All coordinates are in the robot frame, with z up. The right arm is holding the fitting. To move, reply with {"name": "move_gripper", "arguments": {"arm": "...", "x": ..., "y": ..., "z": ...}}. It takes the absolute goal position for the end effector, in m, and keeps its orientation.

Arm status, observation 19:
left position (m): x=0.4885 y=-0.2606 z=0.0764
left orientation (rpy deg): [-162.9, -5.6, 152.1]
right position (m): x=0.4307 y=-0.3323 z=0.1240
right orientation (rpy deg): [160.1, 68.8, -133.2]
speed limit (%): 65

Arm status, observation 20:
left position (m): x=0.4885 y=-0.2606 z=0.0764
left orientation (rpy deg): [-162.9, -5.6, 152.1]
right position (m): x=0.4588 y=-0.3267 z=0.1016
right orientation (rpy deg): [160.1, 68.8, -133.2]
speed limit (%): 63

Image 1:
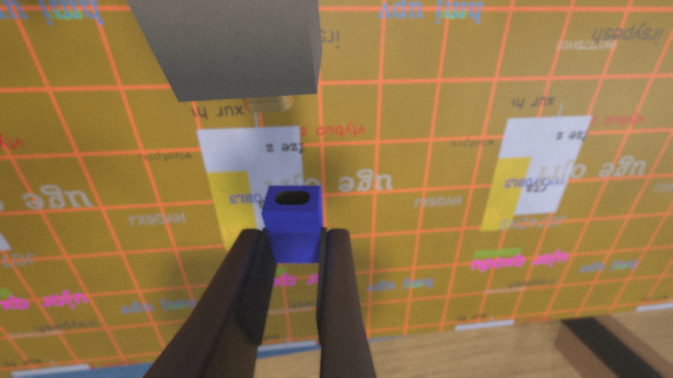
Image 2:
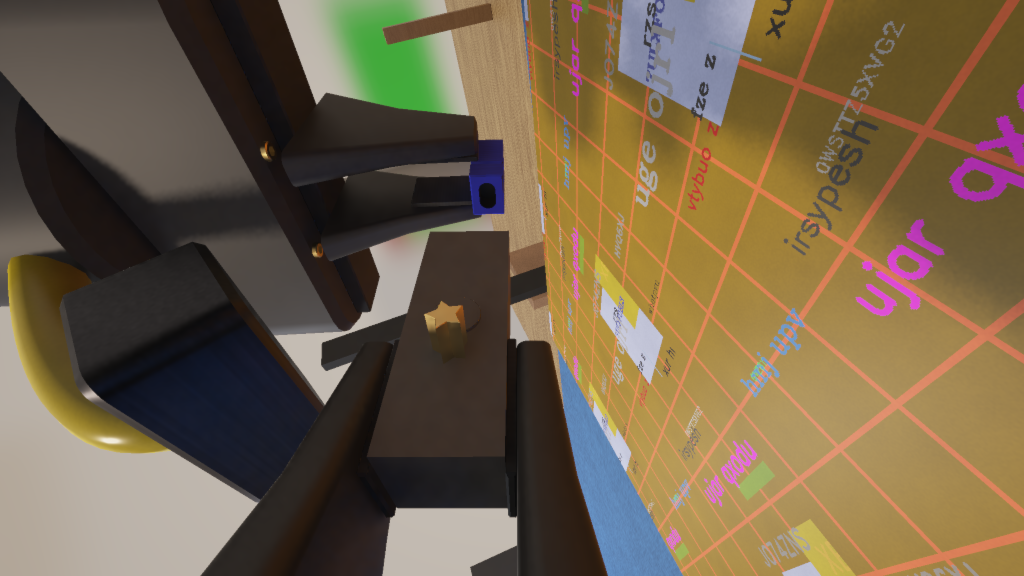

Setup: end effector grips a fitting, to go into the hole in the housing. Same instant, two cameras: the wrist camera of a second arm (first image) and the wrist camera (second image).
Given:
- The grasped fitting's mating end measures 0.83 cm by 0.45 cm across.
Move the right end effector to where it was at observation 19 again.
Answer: {"name": "move_gripper", "arguments": {"arm": "right", "x": 0.4307, "y": -0.3323, "z": 0.1240}}
